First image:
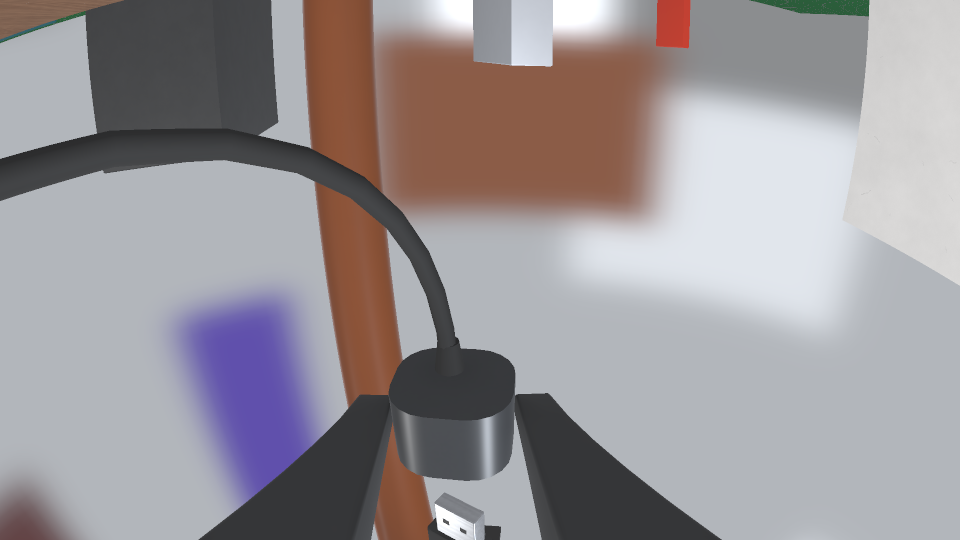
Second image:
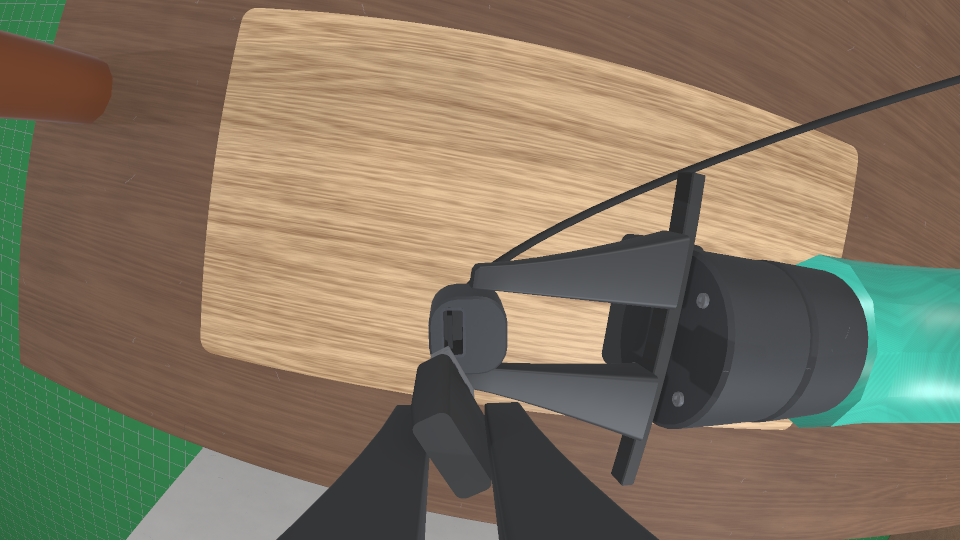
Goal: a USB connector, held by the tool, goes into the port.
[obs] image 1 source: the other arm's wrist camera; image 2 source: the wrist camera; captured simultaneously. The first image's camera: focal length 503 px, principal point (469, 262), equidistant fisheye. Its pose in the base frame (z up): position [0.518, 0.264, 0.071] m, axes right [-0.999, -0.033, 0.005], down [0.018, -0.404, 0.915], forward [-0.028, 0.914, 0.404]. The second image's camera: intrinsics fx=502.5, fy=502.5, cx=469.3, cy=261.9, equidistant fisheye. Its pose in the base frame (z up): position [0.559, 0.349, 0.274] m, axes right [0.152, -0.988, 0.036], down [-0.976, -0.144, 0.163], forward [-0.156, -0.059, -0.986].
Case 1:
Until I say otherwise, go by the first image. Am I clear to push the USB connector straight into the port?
No. Roll the USB connector 27° clockwise, as seen from its tail end. Then slide it straight in.
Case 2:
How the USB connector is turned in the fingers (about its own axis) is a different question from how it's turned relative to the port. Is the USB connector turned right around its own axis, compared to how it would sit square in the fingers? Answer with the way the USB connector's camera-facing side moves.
no
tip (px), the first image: (458, 507)
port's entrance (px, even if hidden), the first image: (453, 428)
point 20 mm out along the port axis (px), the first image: (457, 489)
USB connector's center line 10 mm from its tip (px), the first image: (460, 530)
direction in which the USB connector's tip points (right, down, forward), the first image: [-0.03, -0.91, -0.40]
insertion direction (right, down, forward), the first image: [-0.03, -0.91, -0.40]
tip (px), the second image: (452, 372)
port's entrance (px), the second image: (453, 332)
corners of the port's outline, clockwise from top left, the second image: (442, 310), (462, 310), (463, 354), (444, 354)
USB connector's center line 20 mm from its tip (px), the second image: (452, 414)
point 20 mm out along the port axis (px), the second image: (453, 360)
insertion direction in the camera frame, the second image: [-0.03, -0.18, 0.98]
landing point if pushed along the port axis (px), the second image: (452, 333)
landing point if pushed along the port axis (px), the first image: (453, 427)
